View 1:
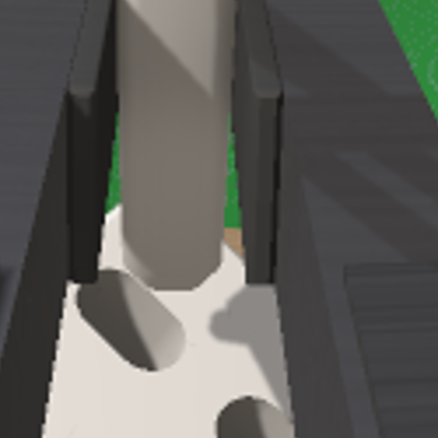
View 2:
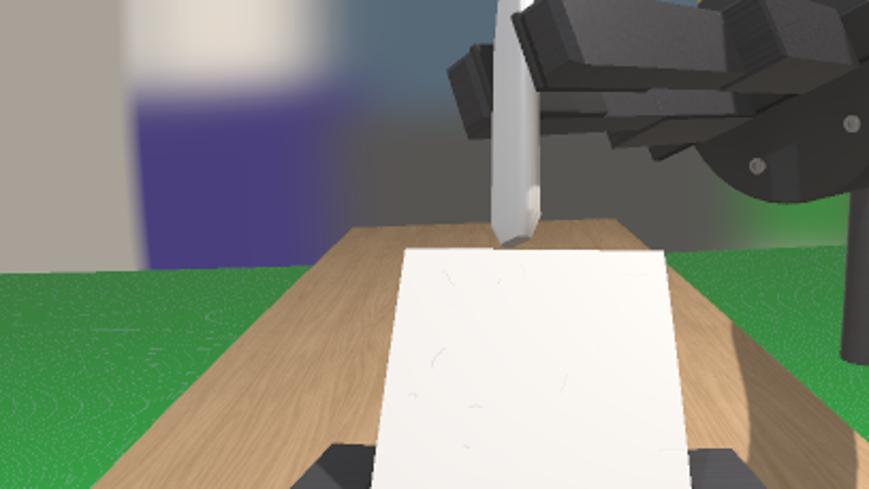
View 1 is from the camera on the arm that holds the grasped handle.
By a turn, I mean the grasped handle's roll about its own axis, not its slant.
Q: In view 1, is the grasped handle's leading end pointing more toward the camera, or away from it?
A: Away
